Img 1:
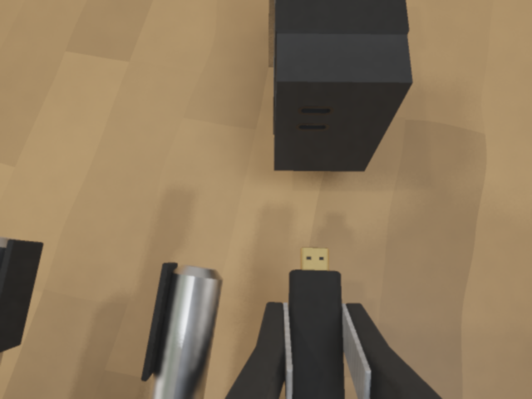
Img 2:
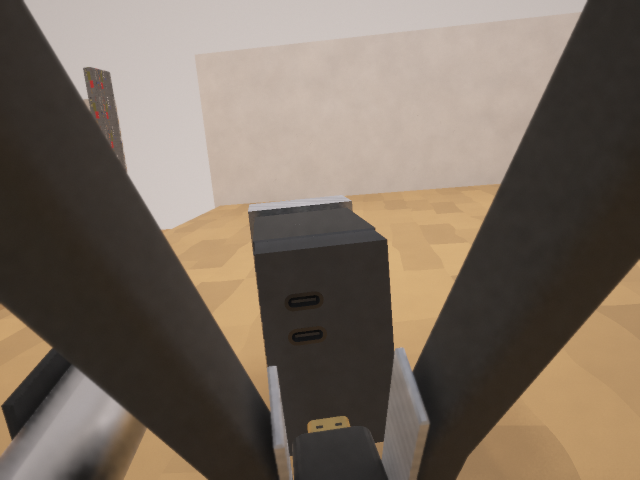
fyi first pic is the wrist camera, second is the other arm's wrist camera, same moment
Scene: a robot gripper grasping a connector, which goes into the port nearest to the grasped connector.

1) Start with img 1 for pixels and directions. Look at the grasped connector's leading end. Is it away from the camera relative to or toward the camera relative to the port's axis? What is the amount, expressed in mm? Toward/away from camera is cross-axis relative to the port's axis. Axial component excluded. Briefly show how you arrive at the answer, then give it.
Img 1: leading end at x=314, y=248, port at x=312, y=127
Img 2: leading end at x=327, y=423, port at x=307, y=335
Let g be the gap along the axis, d the offset away from img 1's camera, and s the offset to the right in img 1
s ≈ -0.2 mm
In img 1 it looks 35.0 mm out along the axis: 0.88 g + 0.48 d = 35.0
In img 2 it looks 17.6 mm out along the axis: 0.38 g + 0.92 d + 0.03 s = 17.6
Solving: g = 37.9 mm, d = 3.5 mm
Answer: 3.5 mm away
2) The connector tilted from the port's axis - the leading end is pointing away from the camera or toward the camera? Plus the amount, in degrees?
4° away
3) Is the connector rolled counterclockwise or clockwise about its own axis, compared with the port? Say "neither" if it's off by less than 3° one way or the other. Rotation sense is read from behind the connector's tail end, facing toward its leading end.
neither
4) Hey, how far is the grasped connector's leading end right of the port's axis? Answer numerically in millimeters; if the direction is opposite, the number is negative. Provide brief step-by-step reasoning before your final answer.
Leading end at x=314, y=248, port at x=312, y=127
Gap along the axis ≈ 38.0 mm
Pushed straight in, it lands at x=311, y=132
Its miss has a component of 0.6 px left
Scale that way ≈ 3.17 px/mm
Offset = 0.6 / 3.17 = 0.2 mm
Answer: -0.2
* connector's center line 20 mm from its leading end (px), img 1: x=315, y=318
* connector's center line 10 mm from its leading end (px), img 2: x=333, y=450
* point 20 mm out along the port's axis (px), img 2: x=315, y=367
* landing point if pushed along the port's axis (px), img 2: x=309, y=347
